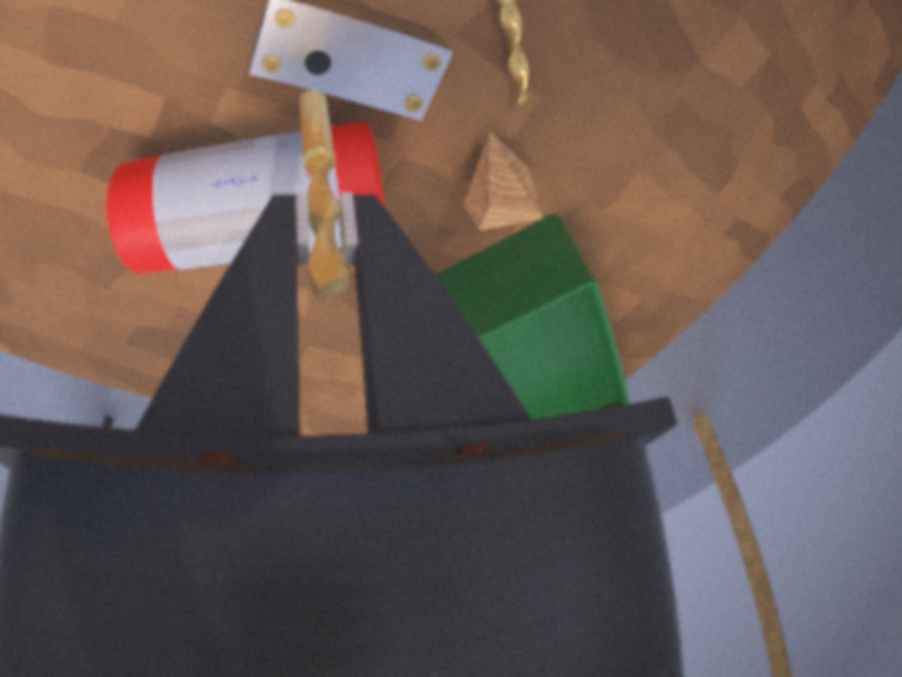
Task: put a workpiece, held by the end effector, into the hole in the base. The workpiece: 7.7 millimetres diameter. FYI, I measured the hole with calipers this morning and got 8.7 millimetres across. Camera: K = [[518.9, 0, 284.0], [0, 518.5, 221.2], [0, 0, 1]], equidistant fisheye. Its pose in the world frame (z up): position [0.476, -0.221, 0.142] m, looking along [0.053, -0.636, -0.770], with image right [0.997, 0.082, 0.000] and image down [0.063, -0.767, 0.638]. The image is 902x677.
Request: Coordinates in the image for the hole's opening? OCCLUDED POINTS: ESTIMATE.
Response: [317, 62]
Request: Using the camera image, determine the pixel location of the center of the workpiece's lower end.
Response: [312, 101]
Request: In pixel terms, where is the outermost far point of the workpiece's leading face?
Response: [313, 110]
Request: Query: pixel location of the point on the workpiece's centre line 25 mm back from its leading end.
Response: [317, 144]
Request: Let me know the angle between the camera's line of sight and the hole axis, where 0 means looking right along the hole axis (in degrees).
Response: 22.4
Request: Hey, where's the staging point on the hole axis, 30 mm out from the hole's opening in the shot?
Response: [324, 105]
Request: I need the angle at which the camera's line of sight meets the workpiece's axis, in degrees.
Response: 26.3
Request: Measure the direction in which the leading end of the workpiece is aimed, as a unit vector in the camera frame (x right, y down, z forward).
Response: [0.00, -0.63, 0.77]
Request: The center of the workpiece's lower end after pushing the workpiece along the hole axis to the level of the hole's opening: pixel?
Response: [310, 79]
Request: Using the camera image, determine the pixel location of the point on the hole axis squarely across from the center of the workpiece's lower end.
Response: [321, 83]
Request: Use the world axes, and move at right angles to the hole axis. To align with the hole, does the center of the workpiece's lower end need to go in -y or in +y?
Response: +y
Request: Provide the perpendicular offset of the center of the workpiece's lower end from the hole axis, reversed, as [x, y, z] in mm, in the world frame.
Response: [1.8, 5.9, 0.0]
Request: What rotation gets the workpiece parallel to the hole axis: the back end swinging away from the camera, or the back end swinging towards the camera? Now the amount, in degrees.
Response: 0.2° away
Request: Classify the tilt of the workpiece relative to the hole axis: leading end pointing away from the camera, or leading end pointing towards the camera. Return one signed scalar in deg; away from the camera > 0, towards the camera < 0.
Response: +0.2
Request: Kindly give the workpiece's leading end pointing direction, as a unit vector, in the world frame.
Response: [0.00, 0.00, -1.00]
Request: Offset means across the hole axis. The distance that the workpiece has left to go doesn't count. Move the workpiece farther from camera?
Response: No
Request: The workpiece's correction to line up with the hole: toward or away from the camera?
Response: Toward
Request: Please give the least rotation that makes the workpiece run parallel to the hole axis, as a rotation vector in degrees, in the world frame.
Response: [0, 0, 0]
